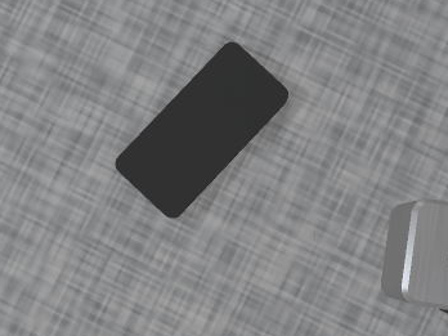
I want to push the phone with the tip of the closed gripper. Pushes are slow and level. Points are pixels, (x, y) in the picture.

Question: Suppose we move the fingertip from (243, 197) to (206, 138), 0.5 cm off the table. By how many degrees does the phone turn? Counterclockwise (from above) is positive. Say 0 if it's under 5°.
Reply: 0
